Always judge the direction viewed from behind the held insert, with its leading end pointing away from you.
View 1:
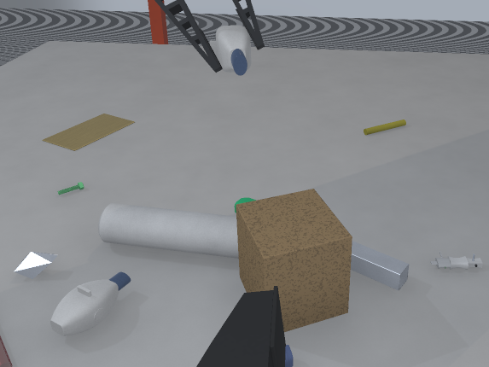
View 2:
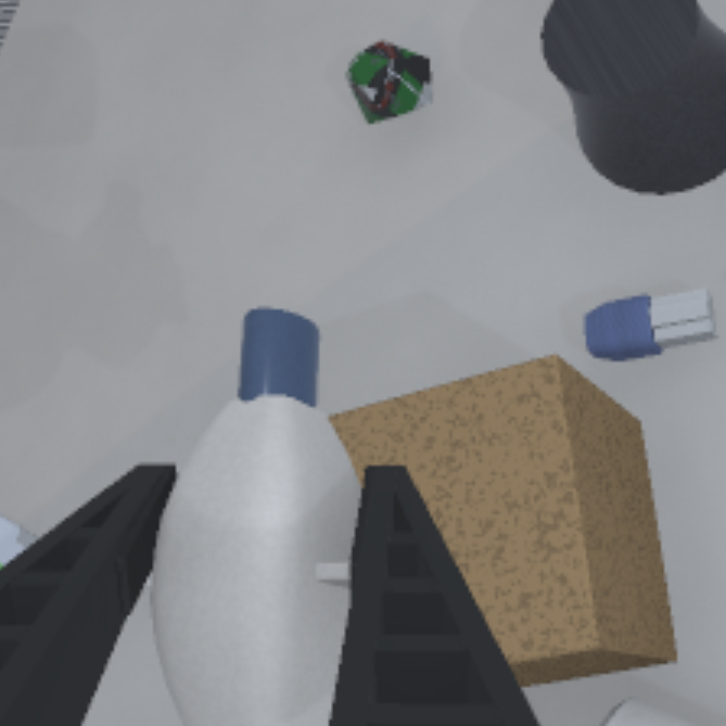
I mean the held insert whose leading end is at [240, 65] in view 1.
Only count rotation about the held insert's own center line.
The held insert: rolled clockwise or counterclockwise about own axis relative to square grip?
counterclockwise
